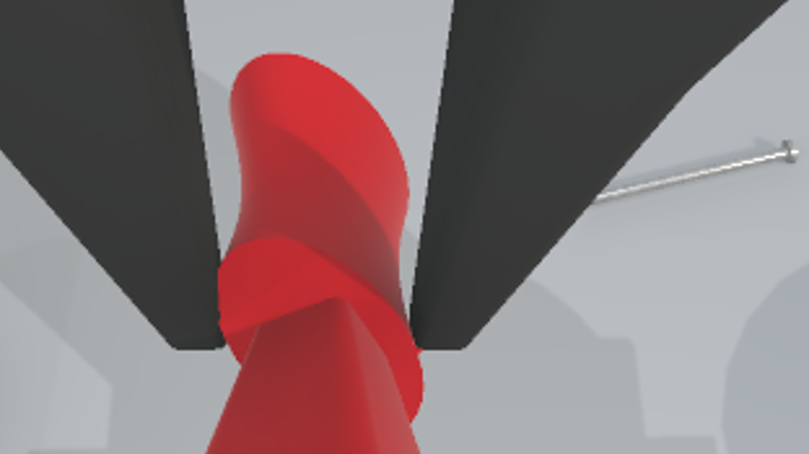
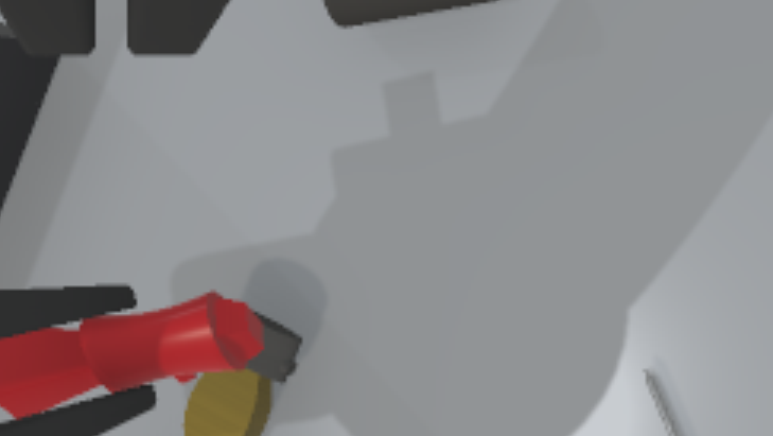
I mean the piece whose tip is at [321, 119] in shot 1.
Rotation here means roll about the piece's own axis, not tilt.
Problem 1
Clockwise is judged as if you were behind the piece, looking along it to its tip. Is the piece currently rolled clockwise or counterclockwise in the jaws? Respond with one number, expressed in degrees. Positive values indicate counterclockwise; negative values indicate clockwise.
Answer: 28
